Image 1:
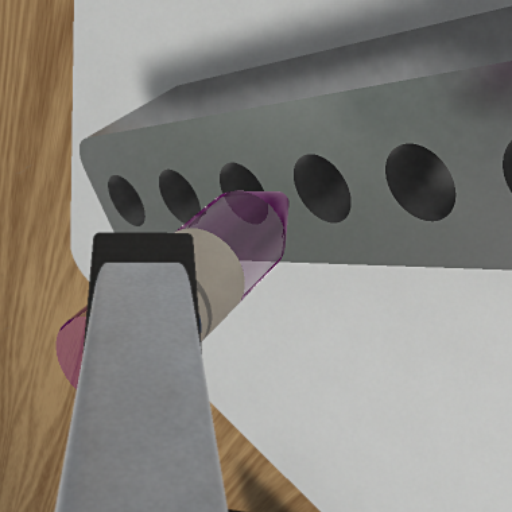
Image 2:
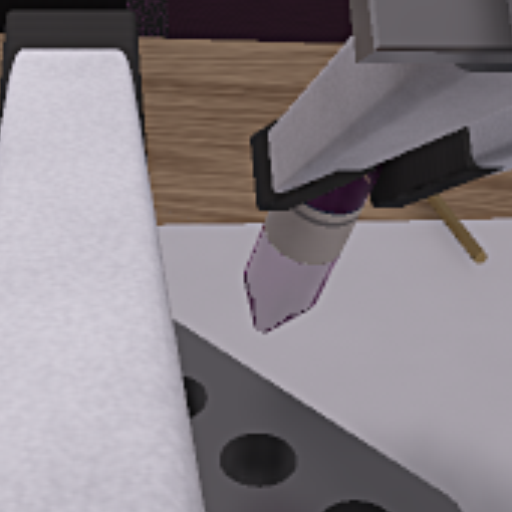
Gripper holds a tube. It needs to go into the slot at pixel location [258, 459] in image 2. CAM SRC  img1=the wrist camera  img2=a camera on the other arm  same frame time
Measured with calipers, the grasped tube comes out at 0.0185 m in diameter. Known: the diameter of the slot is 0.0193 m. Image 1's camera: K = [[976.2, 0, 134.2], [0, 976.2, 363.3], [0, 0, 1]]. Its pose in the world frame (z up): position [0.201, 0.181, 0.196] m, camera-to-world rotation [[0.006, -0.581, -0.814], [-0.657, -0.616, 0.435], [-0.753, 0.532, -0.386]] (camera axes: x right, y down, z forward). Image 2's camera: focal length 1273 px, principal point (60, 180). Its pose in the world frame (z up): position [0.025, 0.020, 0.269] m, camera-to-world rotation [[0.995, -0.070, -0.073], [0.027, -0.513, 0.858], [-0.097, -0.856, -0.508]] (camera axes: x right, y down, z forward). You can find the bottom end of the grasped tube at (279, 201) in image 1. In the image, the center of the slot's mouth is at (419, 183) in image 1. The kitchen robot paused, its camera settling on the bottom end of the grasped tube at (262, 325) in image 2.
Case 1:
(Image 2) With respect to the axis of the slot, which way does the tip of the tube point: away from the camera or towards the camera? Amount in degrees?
14 degrees away

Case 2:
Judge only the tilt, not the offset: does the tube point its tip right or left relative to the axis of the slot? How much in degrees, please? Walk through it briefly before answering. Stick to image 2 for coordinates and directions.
Tip at (262, 325)
30 mm back along its center line: (297, 247)
If it were straight, that would be at (260, 223)
The difference has a component of 36.4 px right
At about 4.34 px/mm, that's 36.4 / 4.34 = 8.4 mm
Its tail end leans asin(8.4 / 30) = 16° that way, so its tip points left
Final answer: 16 degrees left

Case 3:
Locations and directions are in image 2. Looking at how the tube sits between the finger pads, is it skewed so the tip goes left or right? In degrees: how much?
0 degrees

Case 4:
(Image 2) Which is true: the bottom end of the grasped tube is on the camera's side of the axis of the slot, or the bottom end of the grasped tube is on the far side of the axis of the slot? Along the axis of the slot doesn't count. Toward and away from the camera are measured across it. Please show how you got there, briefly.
Image 2: tip at (262, 325), slot at (258, 459)
Image 1: tip at (279, 201), slot at (419, 183)
Let g be the gap along the axis, d the offset away from image 2's camera, and s the offset to the right in image 2
s ≈ 1.9 mm
In image 2 it looks 32.5 mm out along the axis: 0.73 g + 0.69 d = 32.5
In image 1 it looks -14.5 mm across the axis (down is positive): -0.93 d - 0.37 s = -14.5
Solving: g = 30.5 mm, d = 14.8 mm
Final answer: Far side

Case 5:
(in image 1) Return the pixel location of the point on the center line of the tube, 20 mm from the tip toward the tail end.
(236, 240)

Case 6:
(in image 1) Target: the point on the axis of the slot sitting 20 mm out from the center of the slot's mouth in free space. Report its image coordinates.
(360, 225)

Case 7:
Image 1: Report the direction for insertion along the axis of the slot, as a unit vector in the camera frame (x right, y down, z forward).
[0.75, -0.53, 0.39]

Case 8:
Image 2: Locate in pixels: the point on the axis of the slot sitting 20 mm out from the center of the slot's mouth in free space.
(256, 398)

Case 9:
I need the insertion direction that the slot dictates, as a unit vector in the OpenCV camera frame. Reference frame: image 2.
[0.10, 0.86, 0.51]

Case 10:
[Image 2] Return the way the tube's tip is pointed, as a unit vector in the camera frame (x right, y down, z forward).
[-0.16, 0.68, 0.71]

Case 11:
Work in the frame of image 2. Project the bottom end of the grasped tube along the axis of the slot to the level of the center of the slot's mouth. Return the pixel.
(264, 419)

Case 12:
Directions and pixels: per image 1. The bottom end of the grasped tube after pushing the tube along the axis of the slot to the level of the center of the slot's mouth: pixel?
(372, 138)
